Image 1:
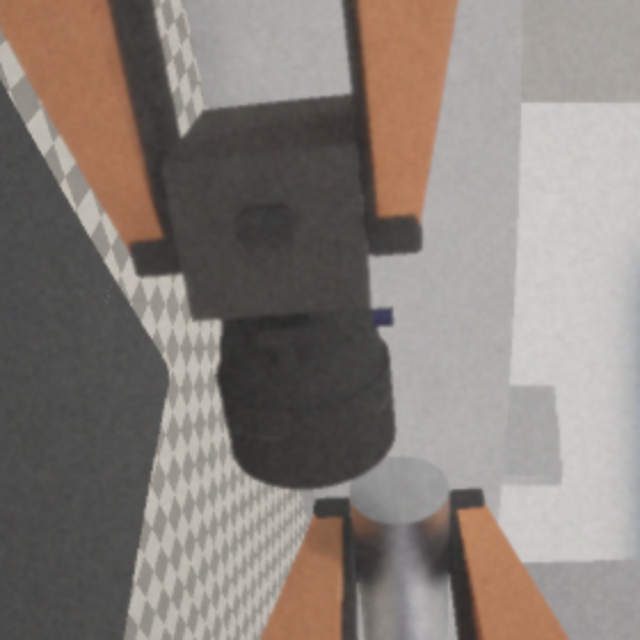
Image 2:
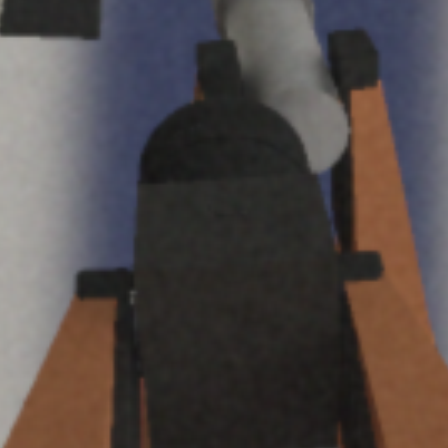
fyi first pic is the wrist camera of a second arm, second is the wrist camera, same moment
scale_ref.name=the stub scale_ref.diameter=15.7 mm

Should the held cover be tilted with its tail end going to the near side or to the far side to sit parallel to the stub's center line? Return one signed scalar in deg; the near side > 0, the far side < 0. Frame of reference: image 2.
-2.0
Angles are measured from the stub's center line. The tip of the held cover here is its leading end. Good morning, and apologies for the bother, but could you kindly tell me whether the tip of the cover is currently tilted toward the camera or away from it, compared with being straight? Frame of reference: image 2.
Away
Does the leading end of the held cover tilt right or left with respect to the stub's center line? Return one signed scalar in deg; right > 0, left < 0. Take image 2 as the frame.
1.0
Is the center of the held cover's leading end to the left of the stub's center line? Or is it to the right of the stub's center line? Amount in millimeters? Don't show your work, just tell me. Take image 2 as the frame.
12 mm left
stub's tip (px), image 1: (399, 488)
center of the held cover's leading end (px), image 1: (313, 437)
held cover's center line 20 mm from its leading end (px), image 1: (295, 319)
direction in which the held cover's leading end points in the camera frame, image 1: [0.10, 0.89, 0.45]
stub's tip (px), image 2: (298, 134)
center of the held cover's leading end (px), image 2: (223, 172)
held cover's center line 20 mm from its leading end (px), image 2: (229, 241)
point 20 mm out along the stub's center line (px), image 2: (316, 198)
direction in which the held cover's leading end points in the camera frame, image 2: [0.01, -0.27, 0.96]
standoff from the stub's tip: 11 mm
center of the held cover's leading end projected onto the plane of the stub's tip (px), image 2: (218, 138)
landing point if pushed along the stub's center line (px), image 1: (320, 491)
